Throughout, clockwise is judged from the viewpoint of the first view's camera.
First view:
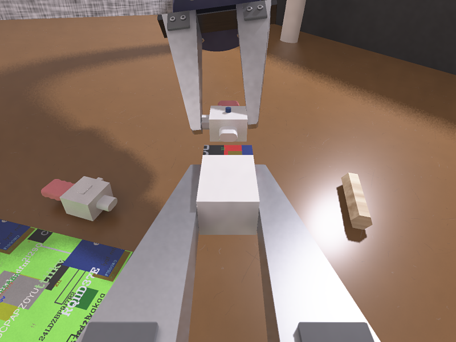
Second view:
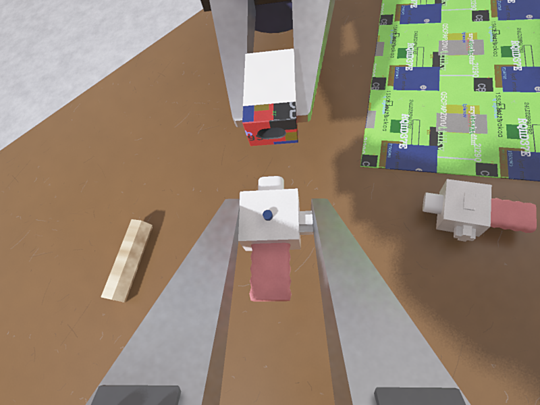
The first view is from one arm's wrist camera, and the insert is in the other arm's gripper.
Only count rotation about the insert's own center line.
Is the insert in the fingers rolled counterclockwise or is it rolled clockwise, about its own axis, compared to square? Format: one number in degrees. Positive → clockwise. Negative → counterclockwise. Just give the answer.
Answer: 6.6
